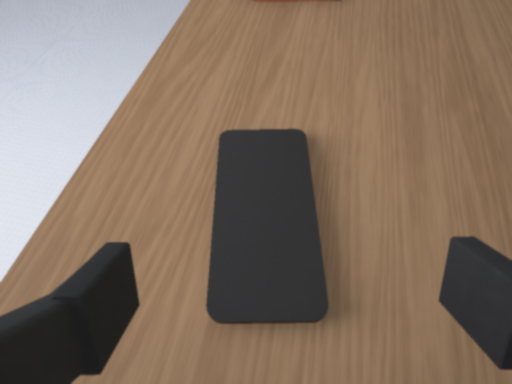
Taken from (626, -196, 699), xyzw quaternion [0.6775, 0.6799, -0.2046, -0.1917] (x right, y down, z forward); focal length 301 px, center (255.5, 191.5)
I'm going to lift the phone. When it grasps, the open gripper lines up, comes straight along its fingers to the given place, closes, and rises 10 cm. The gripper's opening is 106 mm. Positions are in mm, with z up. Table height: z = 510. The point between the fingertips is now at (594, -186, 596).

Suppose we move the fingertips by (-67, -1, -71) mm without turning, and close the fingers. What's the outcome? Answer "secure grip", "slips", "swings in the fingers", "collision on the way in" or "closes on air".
secure grip

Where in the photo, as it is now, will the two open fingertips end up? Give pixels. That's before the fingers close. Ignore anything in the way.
(194, 208) and (354, 205)
